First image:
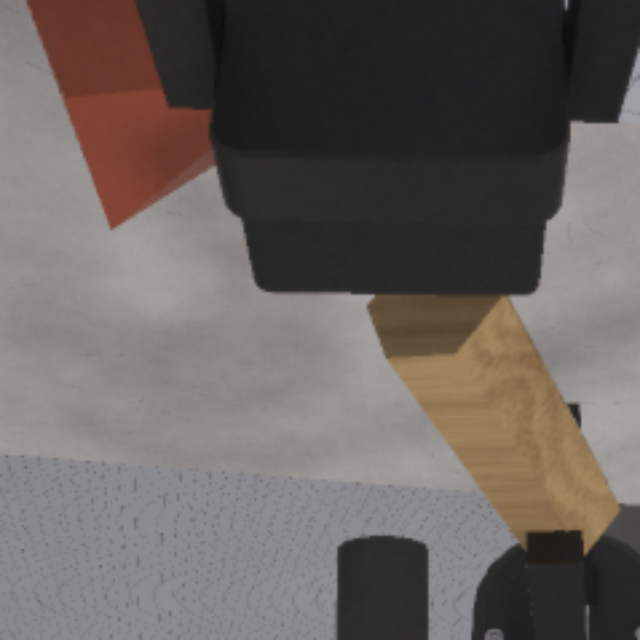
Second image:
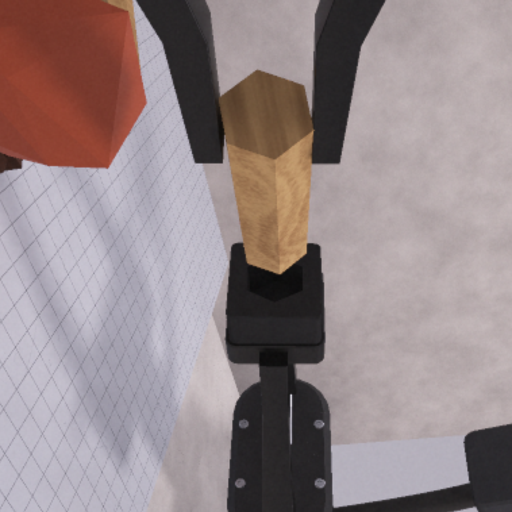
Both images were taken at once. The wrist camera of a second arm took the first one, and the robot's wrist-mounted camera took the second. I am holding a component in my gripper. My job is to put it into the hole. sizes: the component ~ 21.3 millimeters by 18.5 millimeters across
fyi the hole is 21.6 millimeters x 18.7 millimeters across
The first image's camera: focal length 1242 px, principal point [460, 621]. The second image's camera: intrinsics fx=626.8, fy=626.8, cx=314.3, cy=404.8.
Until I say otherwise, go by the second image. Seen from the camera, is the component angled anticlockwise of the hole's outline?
Yes
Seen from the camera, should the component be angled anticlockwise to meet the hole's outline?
No
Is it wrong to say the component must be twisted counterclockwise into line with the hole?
Yes
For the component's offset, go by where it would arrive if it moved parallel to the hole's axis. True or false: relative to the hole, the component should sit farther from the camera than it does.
True
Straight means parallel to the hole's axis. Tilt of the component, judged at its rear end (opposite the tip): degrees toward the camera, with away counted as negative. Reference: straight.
22°
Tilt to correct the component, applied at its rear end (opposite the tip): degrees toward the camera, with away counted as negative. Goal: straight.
-22°
